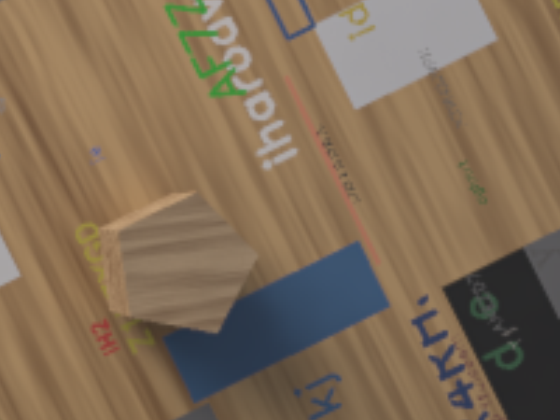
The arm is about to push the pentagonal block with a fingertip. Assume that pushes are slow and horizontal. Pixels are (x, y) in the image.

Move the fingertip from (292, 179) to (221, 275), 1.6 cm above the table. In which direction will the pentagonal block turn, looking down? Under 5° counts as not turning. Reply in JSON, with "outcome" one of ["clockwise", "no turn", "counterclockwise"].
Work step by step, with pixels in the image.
In the image, it goes mostly down.
The center of mass is at (171, 263).
The push's line passes right of the center of mass.
Pushing down, right of the center of mass, turns it clockwise.
Answer: {"outcome": "clockwise"}
